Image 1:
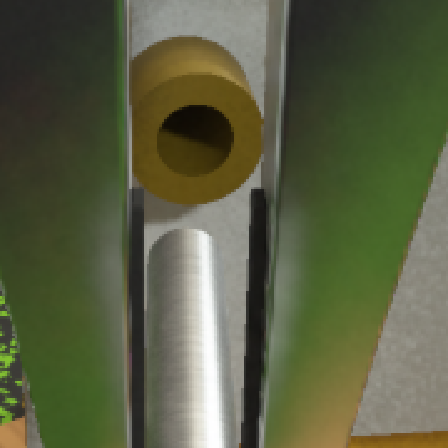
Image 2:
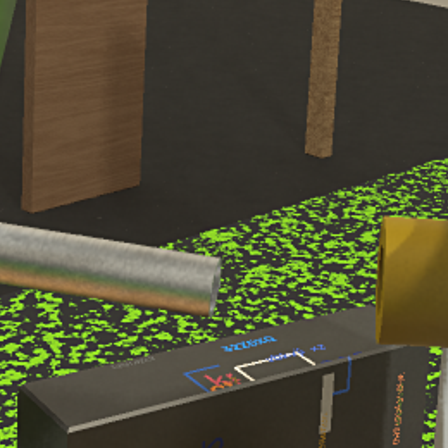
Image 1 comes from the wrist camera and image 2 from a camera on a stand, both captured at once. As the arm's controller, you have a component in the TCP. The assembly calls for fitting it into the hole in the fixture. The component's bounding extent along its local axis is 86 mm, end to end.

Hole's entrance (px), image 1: (195, 140)
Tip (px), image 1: (185, 263)
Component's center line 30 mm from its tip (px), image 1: (189, 393)
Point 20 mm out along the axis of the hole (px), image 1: (217, 212)
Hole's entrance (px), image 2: (380, 279)
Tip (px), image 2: (215, 287)
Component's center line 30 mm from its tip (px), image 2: (17, 255)
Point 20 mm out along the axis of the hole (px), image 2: (240, 271)
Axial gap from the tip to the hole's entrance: 24 mm
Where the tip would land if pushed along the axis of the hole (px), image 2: (376, 297)
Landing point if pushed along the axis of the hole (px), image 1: (162, 173)
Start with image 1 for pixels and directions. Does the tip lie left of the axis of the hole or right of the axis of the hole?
Left
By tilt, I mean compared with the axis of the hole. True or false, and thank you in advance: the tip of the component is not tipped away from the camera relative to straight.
False
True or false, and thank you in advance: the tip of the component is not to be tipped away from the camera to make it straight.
True
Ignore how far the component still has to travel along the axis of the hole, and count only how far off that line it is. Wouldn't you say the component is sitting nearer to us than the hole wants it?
No
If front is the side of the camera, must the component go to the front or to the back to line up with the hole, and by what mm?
To the front, 3 mm.
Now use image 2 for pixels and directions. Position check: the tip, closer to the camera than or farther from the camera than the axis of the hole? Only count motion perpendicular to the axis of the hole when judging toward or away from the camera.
Farther
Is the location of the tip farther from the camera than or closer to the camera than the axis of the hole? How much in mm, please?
Farther, 6 mm
